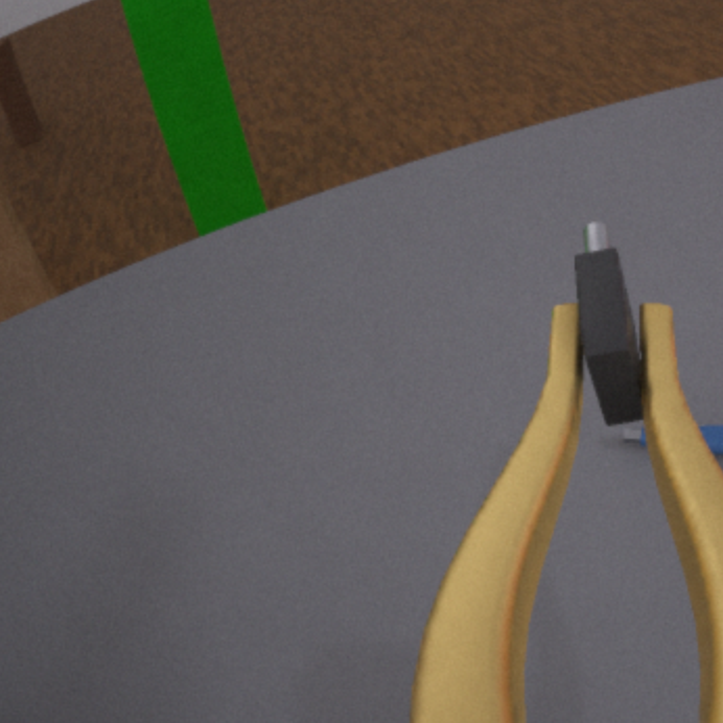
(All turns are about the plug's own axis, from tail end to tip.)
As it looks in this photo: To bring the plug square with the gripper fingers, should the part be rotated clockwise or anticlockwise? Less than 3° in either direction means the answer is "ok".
clockwise
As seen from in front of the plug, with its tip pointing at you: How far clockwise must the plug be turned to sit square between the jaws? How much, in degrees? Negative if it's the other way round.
-11
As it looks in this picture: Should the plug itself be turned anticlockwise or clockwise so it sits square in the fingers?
clockwise
